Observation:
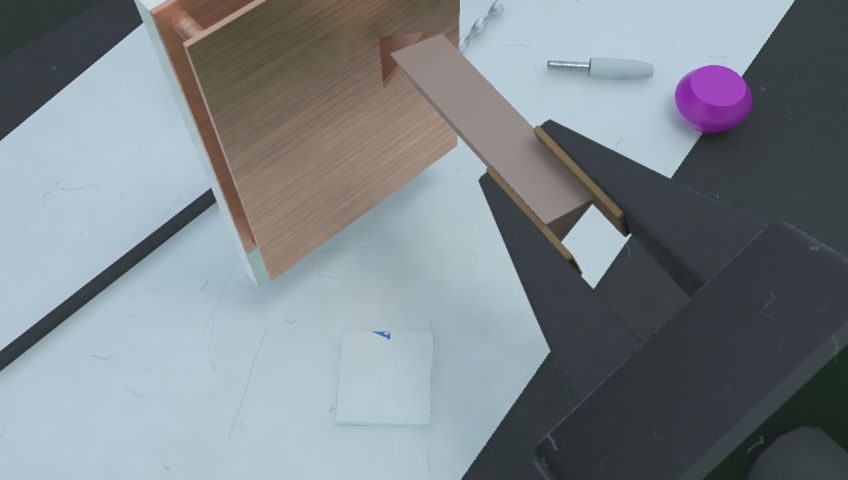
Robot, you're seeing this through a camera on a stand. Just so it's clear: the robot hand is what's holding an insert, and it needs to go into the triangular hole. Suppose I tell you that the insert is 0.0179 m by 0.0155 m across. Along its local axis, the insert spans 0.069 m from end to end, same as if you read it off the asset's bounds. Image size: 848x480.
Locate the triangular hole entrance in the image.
(397, 53)

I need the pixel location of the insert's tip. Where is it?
(414, 57)

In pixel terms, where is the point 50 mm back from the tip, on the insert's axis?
(522, 173)

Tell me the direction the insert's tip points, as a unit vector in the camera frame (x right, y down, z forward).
[-0.57, -0.70, 0.43]

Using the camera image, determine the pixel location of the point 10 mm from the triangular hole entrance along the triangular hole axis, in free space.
(420, 72)

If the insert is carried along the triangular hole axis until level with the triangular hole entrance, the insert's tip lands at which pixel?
(397, 42)

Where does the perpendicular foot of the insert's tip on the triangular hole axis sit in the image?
(414, 67)

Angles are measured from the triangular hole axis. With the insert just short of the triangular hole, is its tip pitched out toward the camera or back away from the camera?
Back away from the camera

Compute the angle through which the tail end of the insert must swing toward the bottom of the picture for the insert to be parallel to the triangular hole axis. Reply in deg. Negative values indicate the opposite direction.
-6

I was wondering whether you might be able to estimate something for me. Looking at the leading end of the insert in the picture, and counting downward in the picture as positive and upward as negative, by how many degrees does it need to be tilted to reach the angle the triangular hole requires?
+6°

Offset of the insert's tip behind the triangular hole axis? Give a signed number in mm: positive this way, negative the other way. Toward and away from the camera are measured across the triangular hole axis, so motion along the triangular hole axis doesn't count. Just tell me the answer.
-3

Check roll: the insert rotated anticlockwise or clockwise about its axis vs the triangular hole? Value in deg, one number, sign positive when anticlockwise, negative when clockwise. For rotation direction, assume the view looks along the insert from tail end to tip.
21

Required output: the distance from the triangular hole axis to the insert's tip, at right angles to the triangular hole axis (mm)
4 mm
